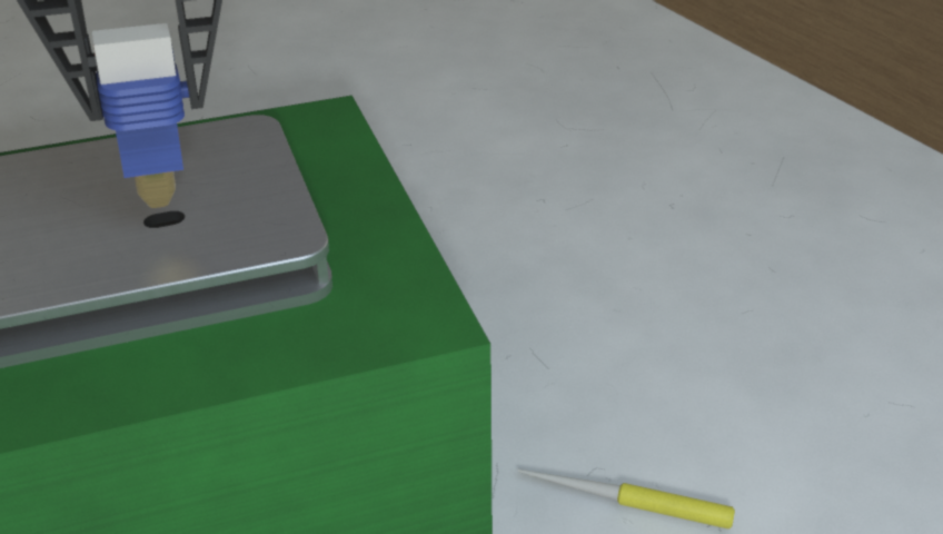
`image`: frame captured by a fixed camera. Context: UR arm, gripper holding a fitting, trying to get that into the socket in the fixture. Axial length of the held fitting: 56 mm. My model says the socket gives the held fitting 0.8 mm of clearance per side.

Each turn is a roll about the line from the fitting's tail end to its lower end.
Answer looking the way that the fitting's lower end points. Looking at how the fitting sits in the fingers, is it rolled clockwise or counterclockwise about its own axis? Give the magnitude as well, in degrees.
counterclockwise, 4.2°
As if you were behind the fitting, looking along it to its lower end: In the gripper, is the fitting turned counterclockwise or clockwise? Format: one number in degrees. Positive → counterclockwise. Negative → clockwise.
4.2
